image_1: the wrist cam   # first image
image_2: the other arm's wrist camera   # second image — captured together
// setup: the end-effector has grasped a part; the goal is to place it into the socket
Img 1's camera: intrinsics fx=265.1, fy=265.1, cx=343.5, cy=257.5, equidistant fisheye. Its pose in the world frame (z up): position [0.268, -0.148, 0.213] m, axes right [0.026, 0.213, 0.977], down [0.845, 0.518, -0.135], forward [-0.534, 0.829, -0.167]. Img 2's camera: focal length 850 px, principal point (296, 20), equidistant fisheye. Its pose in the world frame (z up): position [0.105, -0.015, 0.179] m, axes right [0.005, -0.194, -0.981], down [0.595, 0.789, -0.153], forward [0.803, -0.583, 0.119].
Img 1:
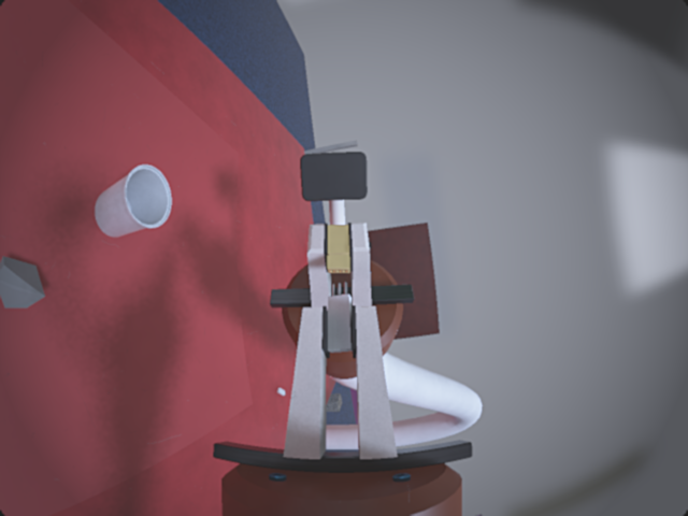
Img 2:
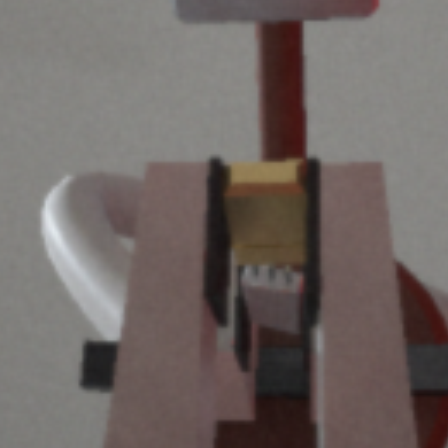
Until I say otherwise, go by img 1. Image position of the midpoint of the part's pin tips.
(339, 283)
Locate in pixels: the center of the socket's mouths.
(338, 271)
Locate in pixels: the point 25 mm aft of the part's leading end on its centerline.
(340, 344)
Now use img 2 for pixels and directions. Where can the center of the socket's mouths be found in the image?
(270, 251)
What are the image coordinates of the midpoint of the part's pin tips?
(270, 264)
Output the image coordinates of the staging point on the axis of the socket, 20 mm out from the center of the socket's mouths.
(274, 295)
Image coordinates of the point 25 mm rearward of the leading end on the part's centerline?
(275, 315)
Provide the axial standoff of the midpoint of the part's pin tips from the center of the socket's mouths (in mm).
5.9 mm
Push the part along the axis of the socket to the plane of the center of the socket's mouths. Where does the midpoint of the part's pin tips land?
(269, 250)
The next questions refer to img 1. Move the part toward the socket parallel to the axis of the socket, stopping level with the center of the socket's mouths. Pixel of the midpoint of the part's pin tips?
(339, 271)
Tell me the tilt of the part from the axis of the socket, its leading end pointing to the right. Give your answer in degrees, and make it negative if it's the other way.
0
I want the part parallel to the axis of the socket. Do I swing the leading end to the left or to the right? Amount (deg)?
0°
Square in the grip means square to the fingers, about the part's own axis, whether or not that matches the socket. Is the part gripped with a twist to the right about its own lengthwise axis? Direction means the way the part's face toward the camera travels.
No
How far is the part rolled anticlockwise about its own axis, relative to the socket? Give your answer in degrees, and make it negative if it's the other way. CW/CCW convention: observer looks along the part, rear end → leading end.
17
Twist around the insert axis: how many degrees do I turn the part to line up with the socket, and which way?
17°, clockwise
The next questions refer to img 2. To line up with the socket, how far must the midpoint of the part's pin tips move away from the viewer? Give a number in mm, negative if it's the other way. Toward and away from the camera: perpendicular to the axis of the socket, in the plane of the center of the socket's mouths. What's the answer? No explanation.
-0.2
